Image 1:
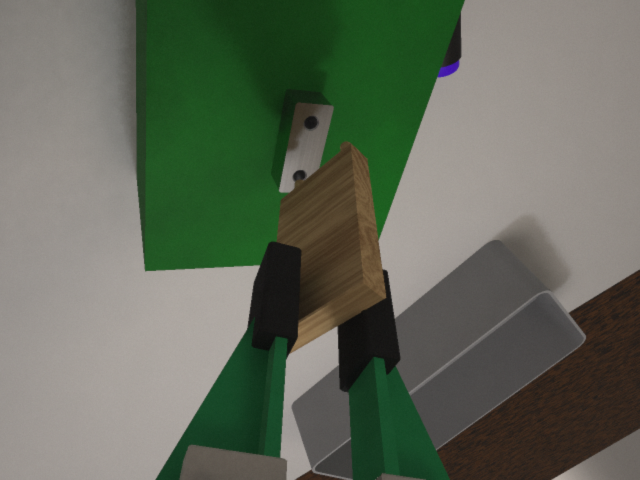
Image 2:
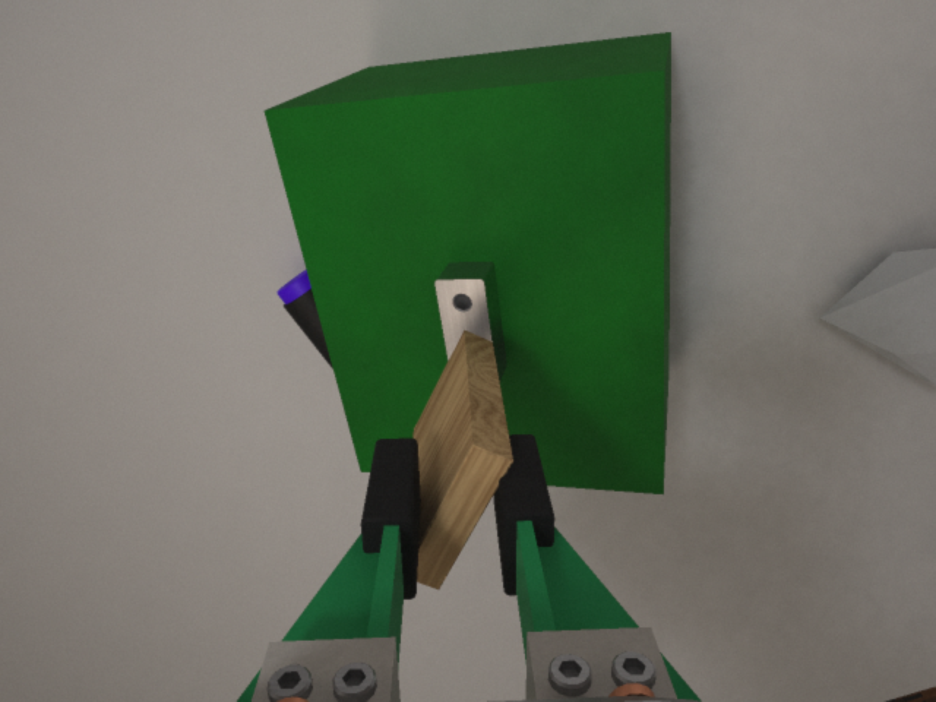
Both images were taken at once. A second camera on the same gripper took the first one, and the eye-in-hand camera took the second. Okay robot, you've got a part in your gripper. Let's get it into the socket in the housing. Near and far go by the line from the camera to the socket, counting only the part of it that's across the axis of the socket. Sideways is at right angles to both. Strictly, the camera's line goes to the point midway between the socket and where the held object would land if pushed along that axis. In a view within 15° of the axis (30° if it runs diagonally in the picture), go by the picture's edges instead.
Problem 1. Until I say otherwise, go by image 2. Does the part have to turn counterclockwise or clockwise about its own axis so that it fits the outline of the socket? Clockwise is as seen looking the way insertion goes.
counterclockwise

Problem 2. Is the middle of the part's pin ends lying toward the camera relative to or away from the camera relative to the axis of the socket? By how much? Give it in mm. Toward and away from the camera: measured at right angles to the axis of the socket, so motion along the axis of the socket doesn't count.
away, 2.8 mm

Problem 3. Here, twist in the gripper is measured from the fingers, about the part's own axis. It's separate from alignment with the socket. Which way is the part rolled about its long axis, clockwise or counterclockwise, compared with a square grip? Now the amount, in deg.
clockwise, 27 degrees

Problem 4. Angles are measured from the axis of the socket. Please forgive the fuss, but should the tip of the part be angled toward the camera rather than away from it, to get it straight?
Yes

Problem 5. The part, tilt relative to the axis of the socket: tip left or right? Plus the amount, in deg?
left, 12 degrees
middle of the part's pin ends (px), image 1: (322, 165)
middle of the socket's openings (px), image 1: (305, 150)
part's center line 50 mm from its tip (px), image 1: (323, 264)
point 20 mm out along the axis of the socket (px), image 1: (322, 177)
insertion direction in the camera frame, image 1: [-0.33, -0.60, 0.73]
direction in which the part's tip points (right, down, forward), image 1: [0.00, -0.67, 0.74]
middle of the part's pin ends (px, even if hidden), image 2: (451, 373)
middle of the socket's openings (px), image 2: (467, 336)
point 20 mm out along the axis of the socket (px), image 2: (448, 371)
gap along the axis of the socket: 16.5 mm
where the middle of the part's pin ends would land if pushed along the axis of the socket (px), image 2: (467, 344)
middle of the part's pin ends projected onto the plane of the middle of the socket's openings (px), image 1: (308, 144)

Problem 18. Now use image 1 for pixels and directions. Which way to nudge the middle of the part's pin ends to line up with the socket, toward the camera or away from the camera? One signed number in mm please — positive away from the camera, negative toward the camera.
+1.8

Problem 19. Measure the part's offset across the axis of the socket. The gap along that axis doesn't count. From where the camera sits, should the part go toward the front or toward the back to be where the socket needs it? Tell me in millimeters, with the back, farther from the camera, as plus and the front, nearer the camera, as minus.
+1.8 mm
